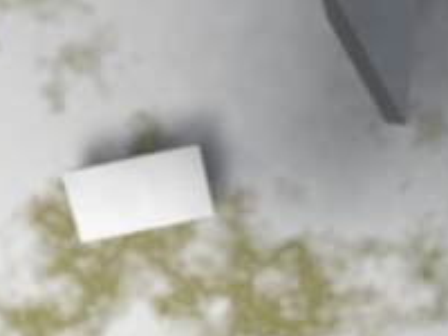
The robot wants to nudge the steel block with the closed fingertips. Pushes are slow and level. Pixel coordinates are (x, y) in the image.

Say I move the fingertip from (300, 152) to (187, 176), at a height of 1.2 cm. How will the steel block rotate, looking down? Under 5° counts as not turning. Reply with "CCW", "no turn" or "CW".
no turn
